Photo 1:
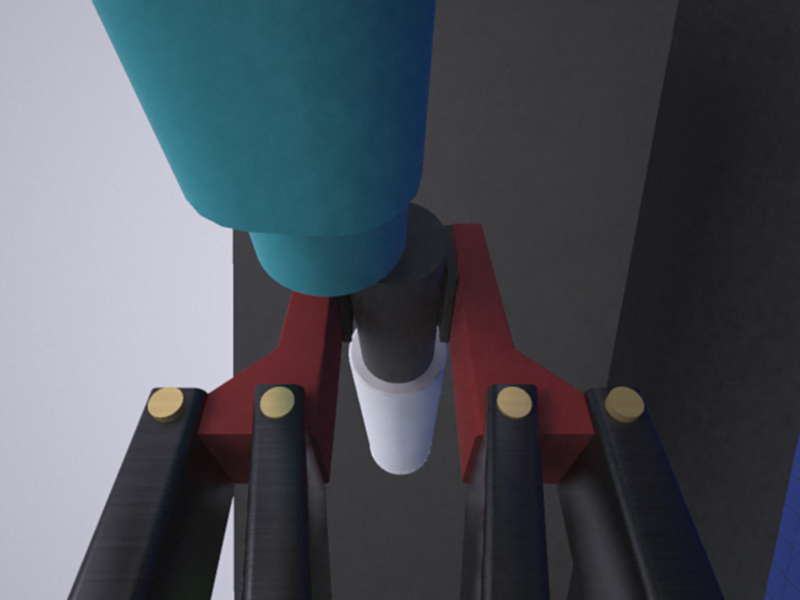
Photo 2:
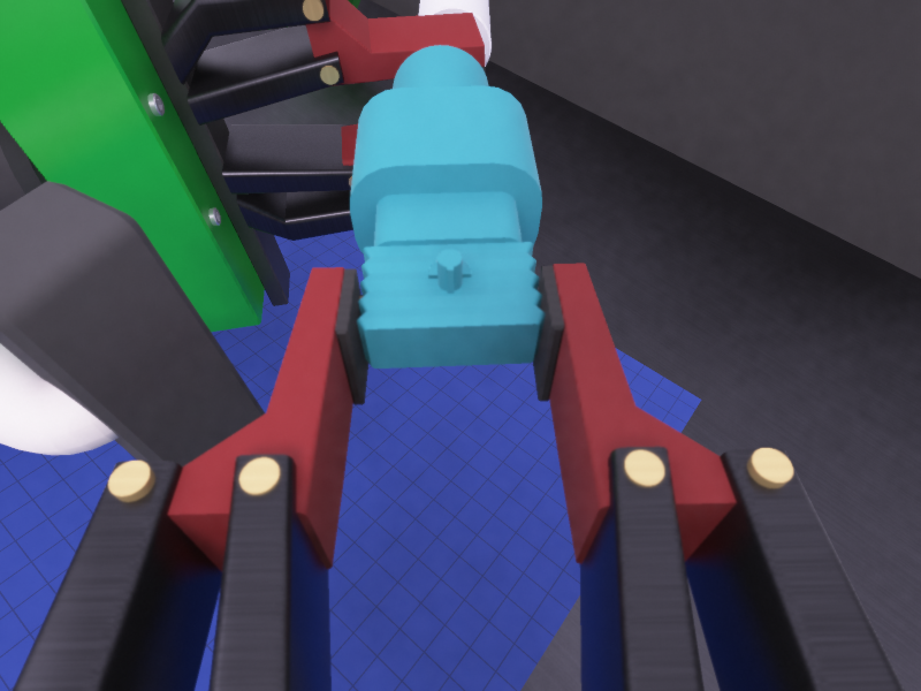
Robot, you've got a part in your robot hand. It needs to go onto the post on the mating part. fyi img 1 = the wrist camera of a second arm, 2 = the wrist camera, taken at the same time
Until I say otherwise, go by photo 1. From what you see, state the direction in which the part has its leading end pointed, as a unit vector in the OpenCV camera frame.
[-0.01, 0.56, 0.83]

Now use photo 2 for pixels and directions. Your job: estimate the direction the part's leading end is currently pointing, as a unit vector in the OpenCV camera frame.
[-0.04, -0.80, 0.60]

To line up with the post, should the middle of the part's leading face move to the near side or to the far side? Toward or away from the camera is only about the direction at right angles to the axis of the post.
Far side

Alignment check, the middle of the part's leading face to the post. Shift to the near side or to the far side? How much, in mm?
9.7 mm to the far side

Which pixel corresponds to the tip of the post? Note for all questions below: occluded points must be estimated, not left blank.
[451, 121]

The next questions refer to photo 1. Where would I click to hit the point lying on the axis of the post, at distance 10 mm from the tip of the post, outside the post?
[393, 199]

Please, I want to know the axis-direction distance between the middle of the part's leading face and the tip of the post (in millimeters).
3.8

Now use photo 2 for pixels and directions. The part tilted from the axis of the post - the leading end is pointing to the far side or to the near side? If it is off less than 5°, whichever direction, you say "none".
none

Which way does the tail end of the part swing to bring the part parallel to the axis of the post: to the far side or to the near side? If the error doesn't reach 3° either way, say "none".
none

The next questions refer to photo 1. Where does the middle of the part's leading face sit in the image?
[331, 235]

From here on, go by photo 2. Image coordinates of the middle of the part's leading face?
[440, 93]

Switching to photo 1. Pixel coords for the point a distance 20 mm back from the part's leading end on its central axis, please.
[316, 130]

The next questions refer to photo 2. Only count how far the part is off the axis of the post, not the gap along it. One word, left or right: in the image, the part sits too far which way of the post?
left

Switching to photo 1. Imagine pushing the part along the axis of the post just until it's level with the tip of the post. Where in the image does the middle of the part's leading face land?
[334, 249]

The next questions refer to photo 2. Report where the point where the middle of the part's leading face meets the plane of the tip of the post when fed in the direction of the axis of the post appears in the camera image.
[441, 85]

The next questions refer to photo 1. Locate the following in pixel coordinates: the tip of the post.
[394, 240]
